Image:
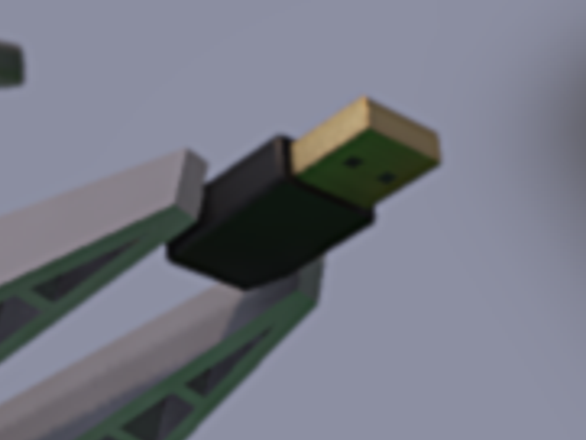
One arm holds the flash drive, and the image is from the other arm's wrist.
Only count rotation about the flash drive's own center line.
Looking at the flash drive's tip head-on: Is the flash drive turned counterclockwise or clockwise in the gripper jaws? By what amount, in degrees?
counterclockwise, 16 deg
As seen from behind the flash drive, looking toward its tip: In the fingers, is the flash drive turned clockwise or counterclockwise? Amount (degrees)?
clockwise, 16 deg
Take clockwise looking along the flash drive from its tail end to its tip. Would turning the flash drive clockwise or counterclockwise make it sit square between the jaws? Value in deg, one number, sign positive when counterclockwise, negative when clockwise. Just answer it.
16
